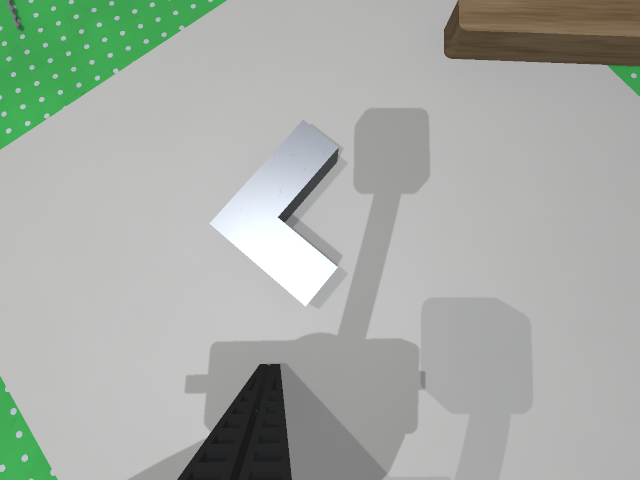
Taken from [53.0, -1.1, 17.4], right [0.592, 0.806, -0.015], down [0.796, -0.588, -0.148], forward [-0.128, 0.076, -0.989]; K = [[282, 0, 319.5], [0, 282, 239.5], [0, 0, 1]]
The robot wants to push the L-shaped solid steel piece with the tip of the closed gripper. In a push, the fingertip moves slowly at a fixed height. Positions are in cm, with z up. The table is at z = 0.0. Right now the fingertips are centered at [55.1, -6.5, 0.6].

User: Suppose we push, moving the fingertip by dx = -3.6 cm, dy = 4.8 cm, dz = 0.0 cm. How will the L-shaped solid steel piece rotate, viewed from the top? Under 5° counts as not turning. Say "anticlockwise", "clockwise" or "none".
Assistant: anticlockwise

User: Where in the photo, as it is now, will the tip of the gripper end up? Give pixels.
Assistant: [302, 267]

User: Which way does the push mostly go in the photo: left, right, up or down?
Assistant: up
